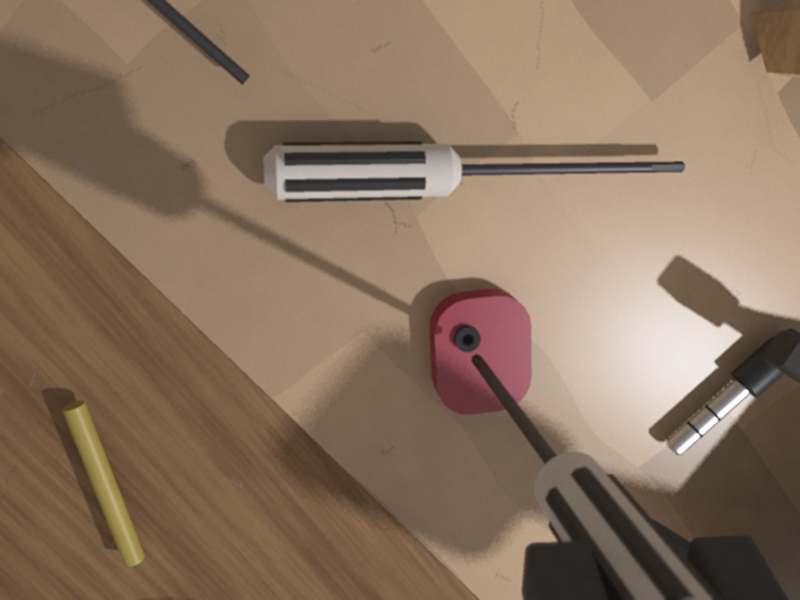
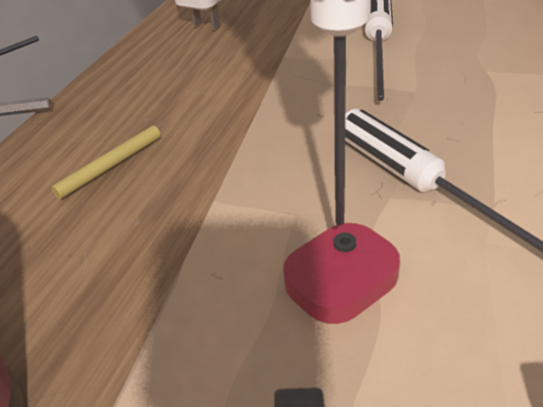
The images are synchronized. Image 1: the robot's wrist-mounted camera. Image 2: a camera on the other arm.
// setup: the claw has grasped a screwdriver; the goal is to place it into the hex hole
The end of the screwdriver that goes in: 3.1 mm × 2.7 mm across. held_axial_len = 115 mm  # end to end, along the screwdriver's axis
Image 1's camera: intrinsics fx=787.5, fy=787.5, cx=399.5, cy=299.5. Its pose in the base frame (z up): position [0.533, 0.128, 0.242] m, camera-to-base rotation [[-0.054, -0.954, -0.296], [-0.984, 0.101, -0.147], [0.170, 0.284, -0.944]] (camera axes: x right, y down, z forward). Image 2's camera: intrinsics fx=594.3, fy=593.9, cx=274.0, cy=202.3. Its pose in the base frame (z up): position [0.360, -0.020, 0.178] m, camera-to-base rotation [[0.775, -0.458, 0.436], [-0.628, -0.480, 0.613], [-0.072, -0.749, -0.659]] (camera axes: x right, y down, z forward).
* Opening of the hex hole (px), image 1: [468, 340]
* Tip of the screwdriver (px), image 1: [476, 358]
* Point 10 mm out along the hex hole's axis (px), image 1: [477, 352]
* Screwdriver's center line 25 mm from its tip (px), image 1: [503, 395]
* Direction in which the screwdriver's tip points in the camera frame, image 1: [-0.17, -0.28, 0.94]
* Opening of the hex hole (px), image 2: [344, 240]
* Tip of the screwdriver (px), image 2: [339, 222]
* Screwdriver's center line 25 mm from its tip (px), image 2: [339, 159]
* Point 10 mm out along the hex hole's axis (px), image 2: [345, 217]
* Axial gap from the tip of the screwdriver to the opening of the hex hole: 9.0 mm
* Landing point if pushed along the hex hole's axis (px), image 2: [339, 243]
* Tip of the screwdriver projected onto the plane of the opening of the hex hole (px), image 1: [467, 347]
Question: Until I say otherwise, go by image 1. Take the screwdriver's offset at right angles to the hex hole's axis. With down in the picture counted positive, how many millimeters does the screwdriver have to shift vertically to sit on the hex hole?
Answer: -2.1 mm
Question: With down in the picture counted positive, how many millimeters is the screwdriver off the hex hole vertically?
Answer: 2.1 mm
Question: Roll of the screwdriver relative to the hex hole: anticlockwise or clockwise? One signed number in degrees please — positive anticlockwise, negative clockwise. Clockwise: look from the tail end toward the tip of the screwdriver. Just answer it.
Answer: -1.5
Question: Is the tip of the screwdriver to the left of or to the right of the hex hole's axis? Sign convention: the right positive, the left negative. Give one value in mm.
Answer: -0.1
